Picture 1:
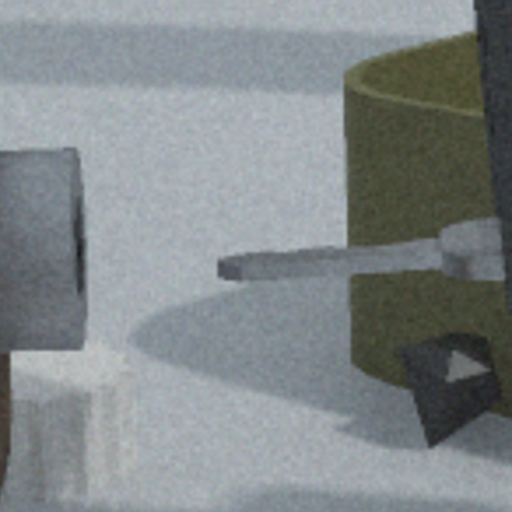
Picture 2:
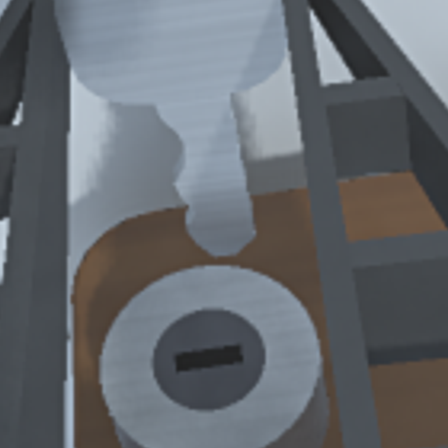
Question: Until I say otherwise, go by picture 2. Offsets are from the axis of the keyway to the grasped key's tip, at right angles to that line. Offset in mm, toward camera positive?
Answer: -1.5 mm
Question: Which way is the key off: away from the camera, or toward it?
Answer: away
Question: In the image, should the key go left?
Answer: Yes
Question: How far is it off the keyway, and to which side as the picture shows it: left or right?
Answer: 4.7 mm to the right
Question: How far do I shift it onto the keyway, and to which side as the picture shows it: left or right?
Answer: 4.7 mm to the left
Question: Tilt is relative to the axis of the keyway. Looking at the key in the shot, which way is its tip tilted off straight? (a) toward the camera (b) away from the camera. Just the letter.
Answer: b
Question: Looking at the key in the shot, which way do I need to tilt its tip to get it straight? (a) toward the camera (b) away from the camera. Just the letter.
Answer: a
